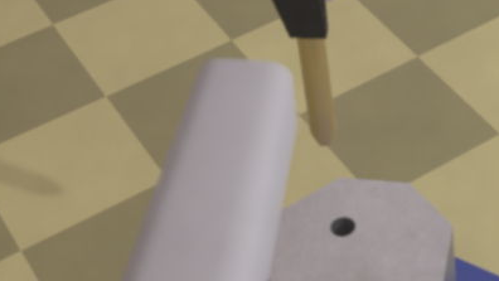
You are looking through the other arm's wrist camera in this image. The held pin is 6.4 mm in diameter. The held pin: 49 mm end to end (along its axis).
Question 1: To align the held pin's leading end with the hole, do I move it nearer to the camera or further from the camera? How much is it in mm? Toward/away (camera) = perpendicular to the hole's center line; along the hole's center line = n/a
nearer, 4 mm

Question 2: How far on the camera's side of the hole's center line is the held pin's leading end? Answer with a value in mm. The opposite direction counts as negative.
-4

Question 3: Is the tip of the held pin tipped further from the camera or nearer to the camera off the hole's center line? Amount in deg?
nearer, 2.3°

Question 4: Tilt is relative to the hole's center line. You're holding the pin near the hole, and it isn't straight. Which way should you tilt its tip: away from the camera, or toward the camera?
away

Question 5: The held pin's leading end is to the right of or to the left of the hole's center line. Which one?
left

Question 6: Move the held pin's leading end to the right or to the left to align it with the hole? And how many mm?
right, 1 mm

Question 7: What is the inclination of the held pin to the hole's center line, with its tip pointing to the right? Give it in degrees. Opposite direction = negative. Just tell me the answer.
-0.7
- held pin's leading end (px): [324, 141]
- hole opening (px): [342, 226]
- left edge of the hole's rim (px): [330, 228]
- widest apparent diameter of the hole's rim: 26 px
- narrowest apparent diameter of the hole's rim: 19 px
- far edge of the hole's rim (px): [341, 217]
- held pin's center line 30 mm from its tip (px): [311, 44]
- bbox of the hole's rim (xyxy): [330, 217, 355, 236]
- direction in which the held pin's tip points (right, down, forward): [0.02, 0.76, 0.65]
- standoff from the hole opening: 28 mm
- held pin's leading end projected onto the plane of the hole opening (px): [336, 215]
